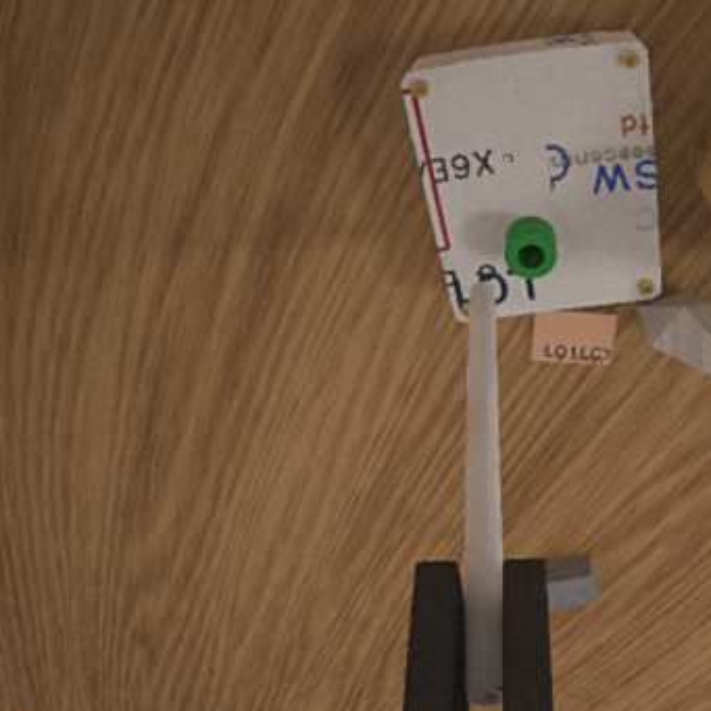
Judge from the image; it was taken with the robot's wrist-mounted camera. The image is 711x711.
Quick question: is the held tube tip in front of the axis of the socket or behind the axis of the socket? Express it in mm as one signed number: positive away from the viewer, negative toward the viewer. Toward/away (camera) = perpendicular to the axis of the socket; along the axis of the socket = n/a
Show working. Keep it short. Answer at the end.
Leading end at (482, 291), socket at (531, 256)
Gap along the axis ≈ 1.6 mm
Pushed straight in, it lands at (483, 289)
Its miss has a component of 33.7 px away from the viewer
Scale that way ≈ 2.76 px/mm
Offset = 33.7 / 2.76 = 12.2 mm
Final answer: 12.2
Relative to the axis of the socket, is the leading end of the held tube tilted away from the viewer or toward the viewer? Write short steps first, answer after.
If it were straight, the held tube would be seen about 29° from end-on
It's seen about 31° from end-on
Its rear end leans 31 - 29 = 2° away from the viewer, so its leading end points toward the viewer
Final answer: toward
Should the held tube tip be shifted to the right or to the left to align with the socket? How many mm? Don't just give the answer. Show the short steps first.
Leading end at (482, 291), socket at (531, 256)
Gap along the axis ≈ 1.6 mm
Pushed straight in, it lands at (483, 289)
Its miss has a component of 47.1 px to the left
Scale that way ≈ 3.18 px/mm
Offset = 47.1 / 3.18 = 14.8 mm
Final answer: right, 14.8 mm
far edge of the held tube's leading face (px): (482, 302)
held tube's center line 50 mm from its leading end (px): (482, 389)
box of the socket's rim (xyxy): [517, 244, 545, 269]
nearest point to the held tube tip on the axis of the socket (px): (531, 259)
